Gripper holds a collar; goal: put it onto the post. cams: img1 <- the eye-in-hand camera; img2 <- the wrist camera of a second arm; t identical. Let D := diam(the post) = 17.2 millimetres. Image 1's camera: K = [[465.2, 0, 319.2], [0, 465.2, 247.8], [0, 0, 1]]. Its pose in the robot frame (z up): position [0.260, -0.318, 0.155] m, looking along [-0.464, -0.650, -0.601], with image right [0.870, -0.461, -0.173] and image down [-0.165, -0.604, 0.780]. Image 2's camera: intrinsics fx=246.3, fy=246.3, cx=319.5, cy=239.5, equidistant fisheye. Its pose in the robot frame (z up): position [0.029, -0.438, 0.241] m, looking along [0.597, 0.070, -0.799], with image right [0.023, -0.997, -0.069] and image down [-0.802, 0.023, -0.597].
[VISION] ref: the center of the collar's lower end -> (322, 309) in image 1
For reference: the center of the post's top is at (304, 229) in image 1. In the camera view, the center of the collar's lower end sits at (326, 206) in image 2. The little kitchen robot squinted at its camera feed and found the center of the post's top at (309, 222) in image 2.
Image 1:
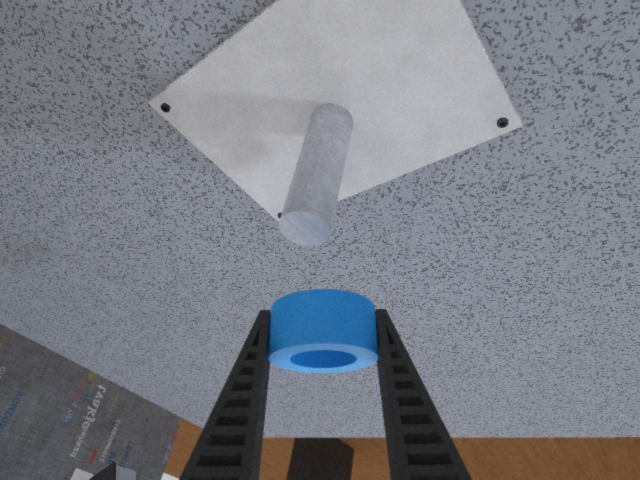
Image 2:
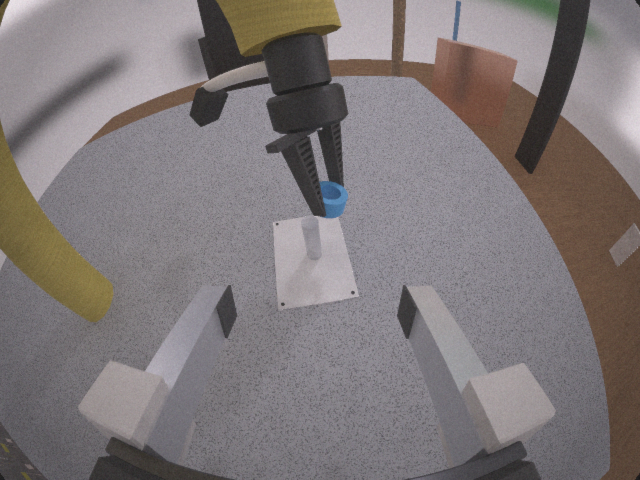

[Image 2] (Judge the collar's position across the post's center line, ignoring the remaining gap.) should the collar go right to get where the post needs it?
no
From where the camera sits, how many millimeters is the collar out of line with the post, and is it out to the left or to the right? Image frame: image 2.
18 mm, to the right
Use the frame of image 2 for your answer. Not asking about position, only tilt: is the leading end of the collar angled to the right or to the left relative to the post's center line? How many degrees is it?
13° left
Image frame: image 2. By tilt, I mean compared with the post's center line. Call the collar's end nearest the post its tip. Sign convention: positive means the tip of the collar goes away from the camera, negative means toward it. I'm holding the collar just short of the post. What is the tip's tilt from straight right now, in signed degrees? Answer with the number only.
-3
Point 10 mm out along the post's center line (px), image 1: (298, 253)
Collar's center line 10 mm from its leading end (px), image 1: (323, 339)
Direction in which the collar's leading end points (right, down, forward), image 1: [-0.01, -0.88, 0.48]
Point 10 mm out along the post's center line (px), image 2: (308, 215)
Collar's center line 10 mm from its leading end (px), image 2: (328, 197)
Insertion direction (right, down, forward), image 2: [0.07, 0.60, 0.80]
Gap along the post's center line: 20 mm
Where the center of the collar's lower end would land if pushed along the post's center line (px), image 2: (327, 220)
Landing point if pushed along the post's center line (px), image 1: (332, 260)
